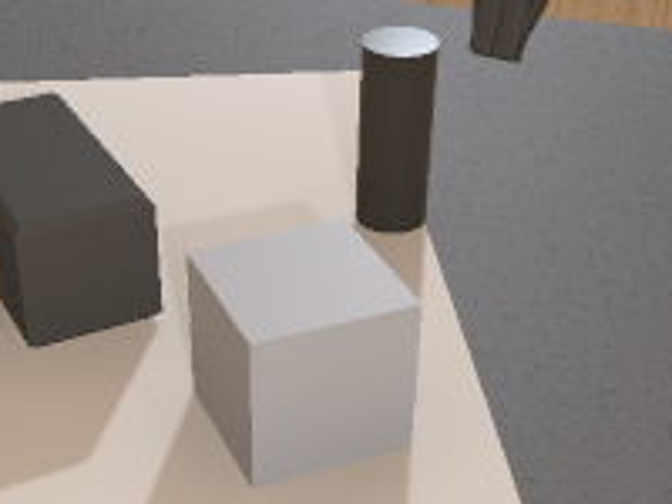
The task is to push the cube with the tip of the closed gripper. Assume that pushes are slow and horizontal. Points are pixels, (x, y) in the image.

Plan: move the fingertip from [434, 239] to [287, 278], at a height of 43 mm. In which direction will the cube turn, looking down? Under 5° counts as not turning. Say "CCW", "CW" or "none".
CCW
